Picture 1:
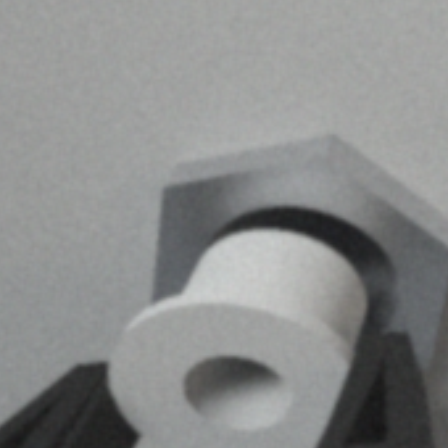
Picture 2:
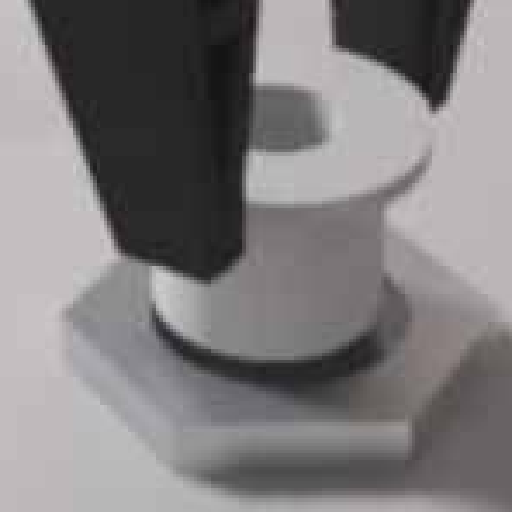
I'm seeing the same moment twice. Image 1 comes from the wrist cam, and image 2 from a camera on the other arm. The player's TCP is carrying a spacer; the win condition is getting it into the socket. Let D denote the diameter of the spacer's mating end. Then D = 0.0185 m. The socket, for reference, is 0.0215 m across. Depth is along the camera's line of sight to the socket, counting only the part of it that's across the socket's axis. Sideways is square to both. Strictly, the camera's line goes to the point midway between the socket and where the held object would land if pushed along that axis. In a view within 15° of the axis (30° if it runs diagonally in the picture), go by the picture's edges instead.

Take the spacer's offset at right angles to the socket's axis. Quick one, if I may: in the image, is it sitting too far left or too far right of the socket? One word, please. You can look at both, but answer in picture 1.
left
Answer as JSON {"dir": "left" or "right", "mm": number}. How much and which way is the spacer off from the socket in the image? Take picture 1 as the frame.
{"dir": "left", "mm": 1.5}
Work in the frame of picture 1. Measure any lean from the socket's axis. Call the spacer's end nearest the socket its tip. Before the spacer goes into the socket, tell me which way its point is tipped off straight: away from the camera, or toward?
Toward
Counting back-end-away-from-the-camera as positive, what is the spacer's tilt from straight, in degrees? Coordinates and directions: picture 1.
2 degrees
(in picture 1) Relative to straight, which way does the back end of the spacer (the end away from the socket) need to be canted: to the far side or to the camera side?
Camera side
